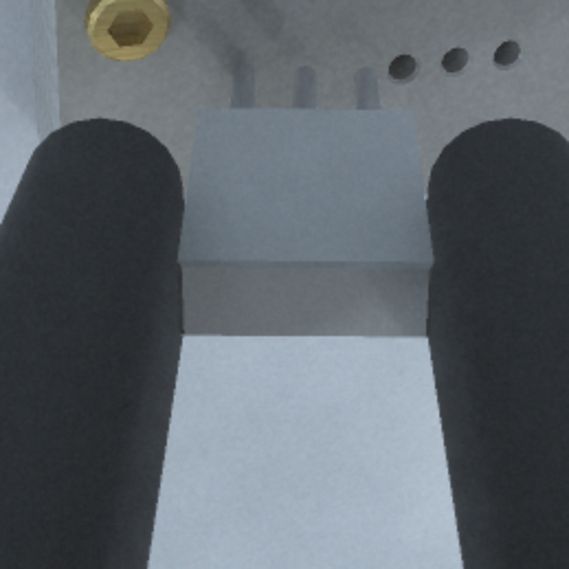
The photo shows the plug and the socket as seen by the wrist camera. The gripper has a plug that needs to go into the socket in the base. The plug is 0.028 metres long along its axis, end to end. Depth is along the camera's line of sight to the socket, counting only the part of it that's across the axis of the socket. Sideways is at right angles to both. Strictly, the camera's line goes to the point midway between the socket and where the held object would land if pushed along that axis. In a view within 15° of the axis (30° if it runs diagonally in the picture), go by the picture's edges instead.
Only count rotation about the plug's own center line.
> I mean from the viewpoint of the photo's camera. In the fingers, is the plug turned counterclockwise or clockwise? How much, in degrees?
clockwise, 0.6°

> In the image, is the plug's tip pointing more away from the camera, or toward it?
away
